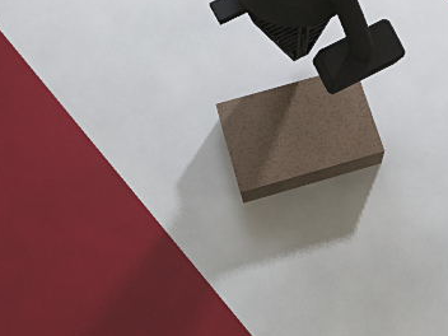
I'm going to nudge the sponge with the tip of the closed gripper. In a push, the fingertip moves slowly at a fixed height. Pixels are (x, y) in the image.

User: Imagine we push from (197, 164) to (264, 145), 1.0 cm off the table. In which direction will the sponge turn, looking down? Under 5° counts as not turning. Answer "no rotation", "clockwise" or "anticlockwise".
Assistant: no rotation
